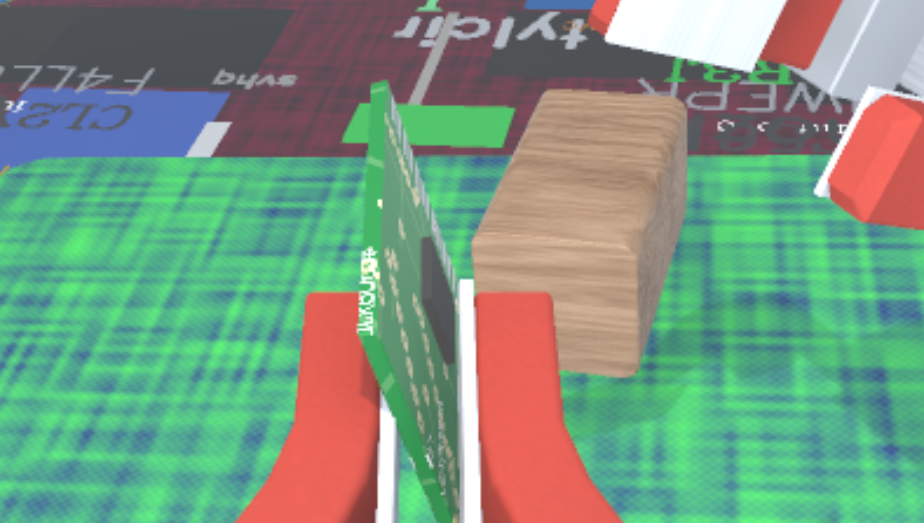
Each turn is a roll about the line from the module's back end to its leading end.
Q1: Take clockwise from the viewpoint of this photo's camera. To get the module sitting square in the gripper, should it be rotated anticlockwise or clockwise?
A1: clockwise

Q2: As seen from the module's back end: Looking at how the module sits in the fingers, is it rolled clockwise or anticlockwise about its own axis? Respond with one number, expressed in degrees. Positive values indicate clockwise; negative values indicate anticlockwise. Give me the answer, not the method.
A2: -16

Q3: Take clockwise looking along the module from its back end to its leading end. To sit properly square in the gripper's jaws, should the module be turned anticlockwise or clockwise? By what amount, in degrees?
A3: 16 degrees clockwise

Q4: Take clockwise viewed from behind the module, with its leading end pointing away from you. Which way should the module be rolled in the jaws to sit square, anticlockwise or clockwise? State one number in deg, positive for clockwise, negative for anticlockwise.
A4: 16
